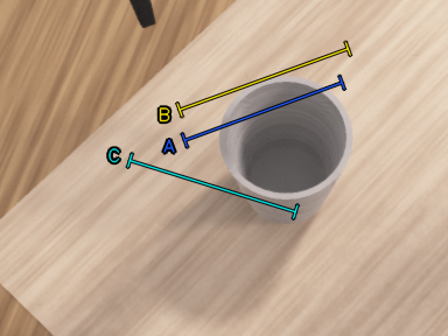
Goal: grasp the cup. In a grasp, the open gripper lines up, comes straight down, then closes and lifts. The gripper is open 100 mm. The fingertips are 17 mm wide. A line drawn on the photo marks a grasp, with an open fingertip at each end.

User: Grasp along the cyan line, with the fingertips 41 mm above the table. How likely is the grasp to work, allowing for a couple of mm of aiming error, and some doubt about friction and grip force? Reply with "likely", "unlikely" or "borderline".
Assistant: unlikely
